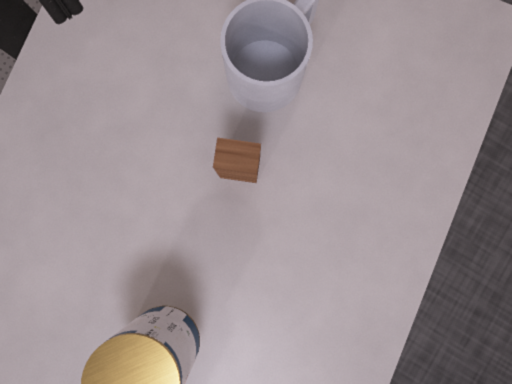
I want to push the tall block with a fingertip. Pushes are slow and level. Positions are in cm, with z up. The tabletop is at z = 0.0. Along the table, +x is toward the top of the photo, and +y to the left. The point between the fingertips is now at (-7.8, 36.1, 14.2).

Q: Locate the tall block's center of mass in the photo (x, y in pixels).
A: (238, 162)
